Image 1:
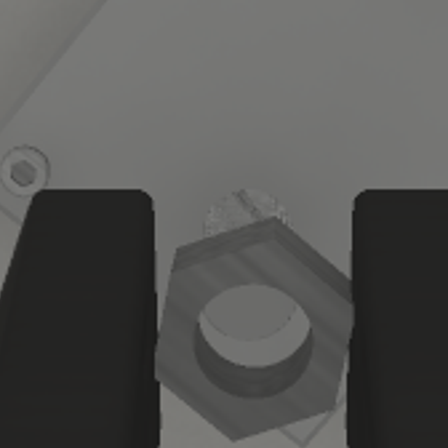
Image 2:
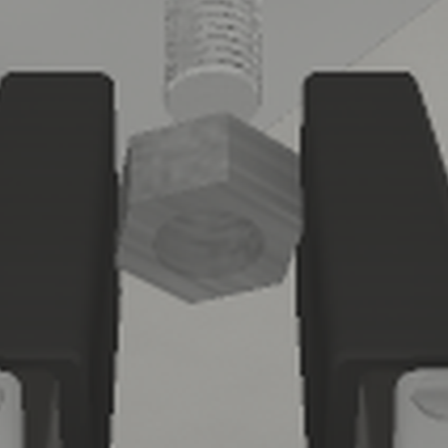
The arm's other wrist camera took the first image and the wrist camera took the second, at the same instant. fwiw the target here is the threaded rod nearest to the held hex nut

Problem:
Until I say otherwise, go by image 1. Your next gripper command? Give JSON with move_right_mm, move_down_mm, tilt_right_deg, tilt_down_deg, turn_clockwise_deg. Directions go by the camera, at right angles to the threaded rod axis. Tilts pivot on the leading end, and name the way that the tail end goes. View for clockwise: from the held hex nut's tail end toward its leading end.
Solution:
{"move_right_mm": -0.6, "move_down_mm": 0.4, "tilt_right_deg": 1, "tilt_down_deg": -2, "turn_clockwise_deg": 0}

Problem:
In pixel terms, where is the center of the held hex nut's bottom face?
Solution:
[255, 312]

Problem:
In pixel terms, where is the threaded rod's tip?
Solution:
[248, 292]

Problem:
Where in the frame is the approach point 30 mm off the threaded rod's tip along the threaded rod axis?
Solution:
[249, 388]

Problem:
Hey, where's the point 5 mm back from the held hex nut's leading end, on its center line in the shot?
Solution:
[253, 329]

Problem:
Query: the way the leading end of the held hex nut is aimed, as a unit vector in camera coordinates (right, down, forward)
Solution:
[0.02, -0.25, 0.97]

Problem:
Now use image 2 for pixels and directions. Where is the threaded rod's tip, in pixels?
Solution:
[212, 102]

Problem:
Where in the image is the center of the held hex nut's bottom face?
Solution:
[206, 174]

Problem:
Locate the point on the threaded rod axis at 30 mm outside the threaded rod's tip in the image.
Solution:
[212, 362]

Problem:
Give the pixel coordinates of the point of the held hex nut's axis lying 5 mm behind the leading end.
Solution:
[207, 215]

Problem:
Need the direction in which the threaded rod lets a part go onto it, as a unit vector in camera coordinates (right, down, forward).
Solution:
[0.00, -0.75, 0.66]

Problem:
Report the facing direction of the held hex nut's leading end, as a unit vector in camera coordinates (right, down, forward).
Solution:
[-0.02, -0.73, 0.68]

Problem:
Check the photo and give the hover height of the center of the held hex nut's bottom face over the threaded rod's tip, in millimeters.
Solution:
9

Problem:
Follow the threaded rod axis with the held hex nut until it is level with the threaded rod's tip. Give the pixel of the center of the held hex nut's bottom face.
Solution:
[207, 105]

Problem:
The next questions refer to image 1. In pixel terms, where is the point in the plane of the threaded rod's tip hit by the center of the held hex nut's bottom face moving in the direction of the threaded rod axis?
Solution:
[254, 288]
